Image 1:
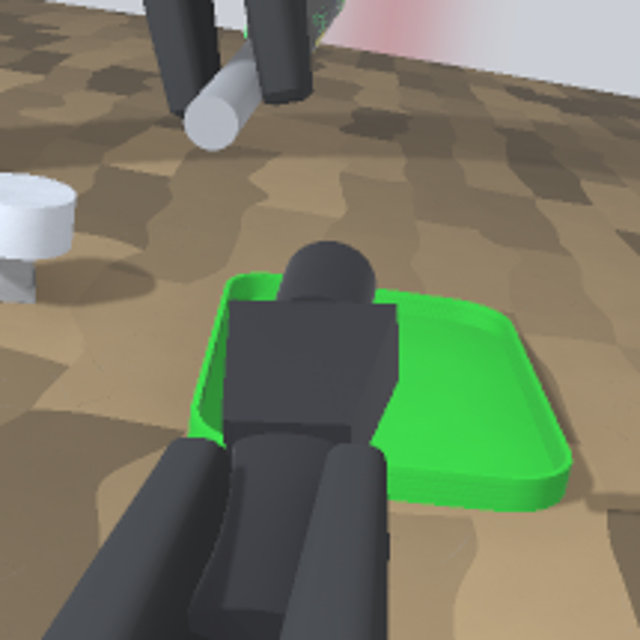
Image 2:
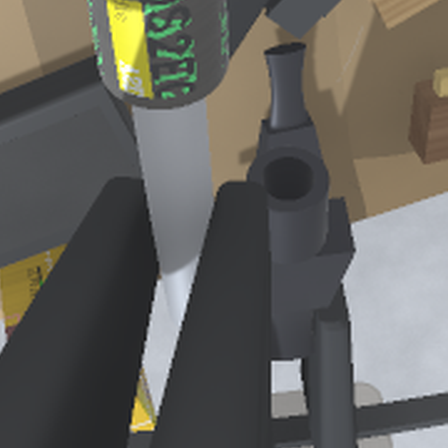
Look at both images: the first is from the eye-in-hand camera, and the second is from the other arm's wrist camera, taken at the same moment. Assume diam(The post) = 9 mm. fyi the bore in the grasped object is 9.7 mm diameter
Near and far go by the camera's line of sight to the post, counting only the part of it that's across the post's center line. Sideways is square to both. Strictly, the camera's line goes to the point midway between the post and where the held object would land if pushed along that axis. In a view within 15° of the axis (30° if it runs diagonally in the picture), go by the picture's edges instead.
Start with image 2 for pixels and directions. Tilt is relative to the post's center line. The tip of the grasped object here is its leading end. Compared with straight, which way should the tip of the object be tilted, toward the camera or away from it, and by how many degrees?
Away from the camera, 2°

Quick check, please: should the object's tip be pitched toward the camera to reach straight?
No

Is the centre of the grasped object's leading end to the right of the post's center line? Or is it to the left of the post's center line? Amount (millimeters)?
right, 16.8 mm

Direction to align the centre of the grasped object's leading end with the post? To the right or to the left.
left

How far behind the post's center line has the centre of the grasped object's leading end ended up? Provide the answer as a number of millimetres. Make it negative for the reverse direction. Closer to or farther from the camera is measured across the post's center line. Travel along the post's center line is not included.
27.3

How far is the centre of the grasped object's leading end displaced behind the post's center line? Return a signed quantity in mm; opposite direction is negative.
27.3

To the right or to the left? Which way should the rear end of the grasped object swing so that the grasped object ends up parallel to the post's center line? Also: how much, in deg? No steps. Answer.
left, 1 degree
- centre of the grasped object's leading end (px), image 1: (330, 281)
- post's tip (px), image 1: (210, 123)
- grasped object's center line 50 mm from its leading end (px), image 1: (283, 467)
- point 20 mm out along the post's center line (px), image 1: (177, 166)
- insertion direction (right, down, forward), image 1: [0.02, -0.35, 0.94]
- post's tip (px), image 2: (195, 308)
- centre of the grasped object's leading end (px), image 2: (287, 178)
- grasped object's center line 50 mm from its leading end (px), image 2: (288, 301)
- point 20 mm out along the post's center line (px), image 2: (203, 360)
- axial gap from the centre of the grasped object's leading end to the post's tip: 2.0 mm
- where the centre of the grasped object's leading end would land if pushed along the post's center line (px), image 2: (288, 172)
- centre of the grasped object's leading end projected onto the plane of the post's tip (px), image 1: (331, 276)

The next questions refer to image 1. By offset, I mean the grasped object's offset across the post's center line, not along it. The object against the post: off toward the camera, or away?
away

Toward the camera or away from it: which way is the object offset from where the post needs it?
Away

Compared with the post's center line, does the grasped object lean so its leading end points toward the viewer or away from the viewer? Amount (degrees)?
toward, 1 degree
